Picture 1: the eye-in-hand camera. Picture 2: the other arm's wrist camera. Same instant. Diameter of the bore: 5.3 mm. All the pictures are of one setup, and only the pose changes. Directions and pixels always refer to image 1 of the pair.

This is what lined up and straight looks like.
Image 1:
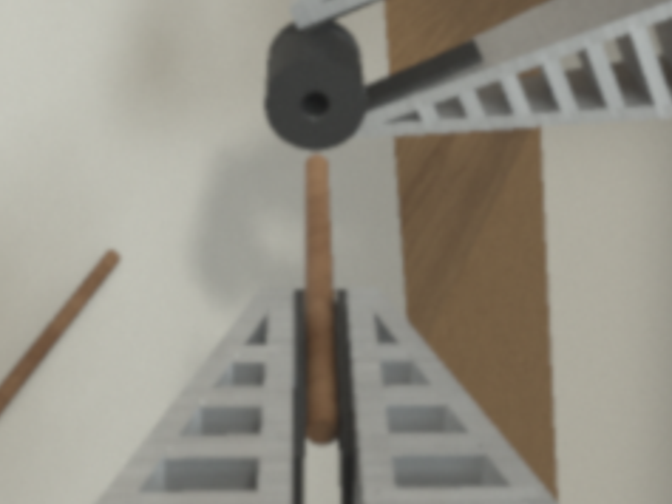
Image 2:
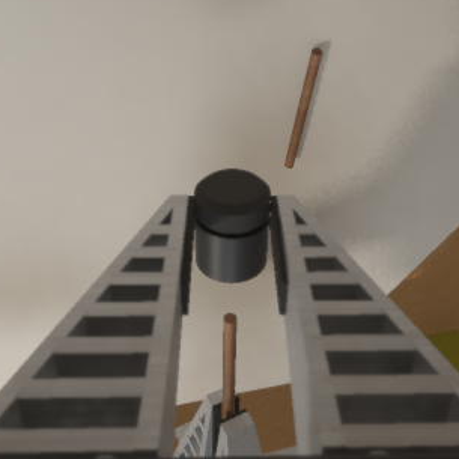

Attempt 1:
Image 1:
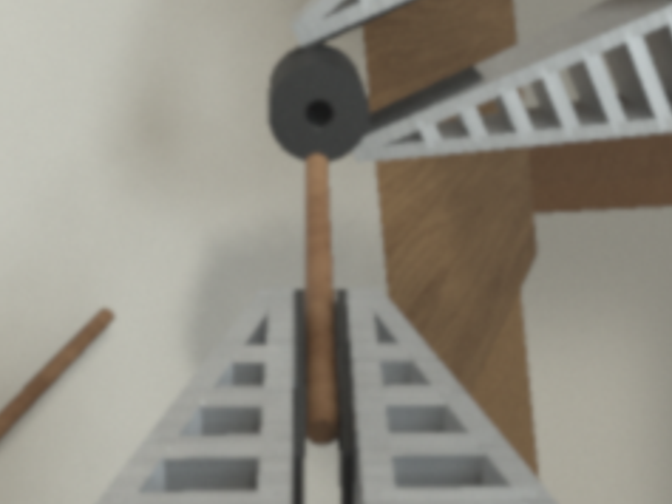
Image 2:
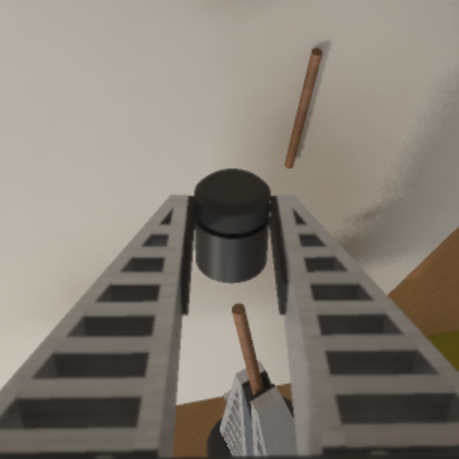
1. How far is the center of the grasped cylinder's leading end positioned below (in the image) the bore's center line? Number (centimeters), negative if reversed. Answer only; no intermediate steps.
+0.3
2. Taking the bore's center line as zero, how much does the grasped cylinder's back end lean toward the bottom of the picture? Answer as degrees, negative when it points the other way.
+12
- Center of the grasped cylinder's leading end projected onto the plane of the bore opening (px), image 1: (312, 130)

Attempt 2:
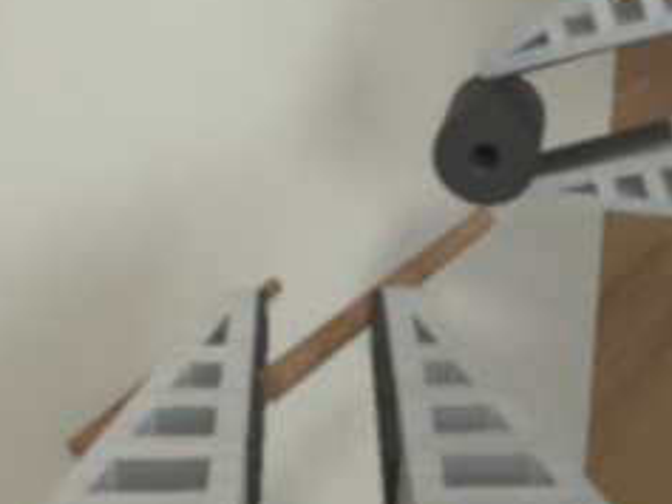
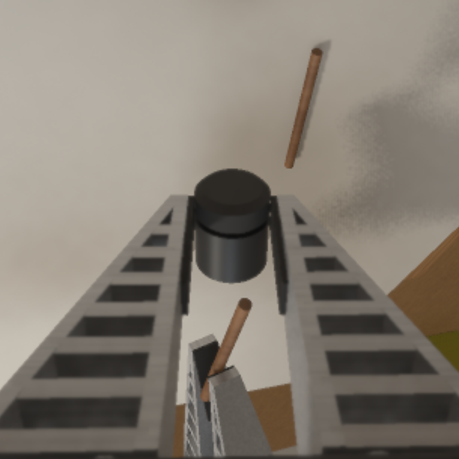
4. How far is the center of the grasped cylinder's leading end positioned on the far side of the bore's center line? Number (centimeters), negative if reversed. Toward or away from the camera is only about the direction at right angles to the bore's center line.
+0.3
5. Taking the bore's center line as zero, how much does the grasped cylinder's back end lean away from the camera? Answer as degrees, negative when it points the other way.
-2
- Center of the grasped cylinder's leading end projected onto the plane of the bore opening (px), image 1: (495, 177)

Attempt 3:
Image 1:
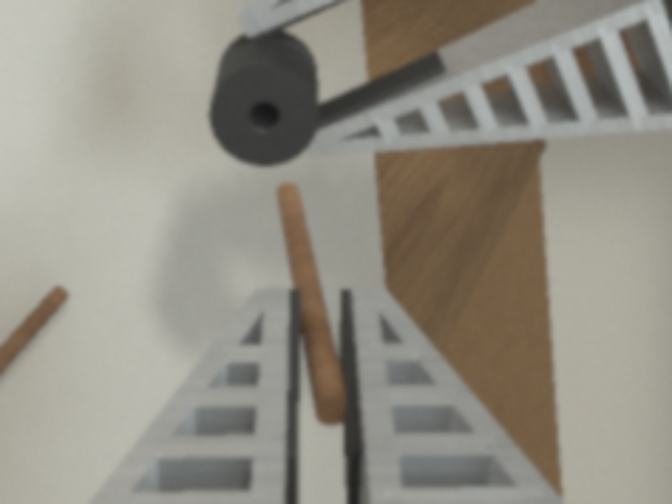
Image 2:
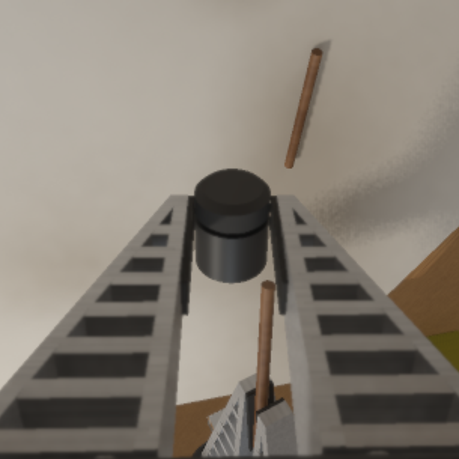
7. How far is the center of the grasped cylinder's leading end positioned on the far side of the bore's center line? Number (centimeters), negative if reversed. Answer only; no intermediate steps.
+1.0
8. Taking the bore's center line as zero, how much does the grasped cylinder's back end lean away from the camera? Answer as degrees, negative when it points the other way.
-3
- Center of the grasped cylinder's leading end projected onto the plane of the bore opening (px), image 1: (288, 167)
